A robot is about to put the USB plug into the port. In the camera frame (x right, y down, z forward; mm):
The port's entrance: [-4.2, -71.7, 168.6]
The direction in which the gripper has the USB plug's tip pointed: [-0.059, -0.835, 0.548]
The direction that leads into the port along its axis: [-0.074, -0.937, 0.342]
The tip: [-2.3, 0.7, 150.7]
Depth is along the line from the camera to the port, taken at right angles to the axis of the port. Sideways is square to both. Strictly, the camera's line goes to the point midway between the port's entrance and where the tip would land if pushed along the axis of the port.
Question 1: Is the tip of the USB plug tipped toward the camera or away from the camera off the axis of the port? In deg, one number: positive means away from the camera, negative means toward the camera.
13
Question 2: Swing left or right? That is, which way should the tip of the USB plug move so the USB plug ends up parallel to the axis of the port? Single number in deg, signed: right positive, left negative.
0
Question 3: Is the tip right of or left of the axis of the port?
left
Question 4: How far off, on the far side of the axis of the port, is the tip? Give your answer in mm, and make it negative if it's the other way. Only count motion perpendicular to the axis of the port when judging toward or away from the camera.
8.0
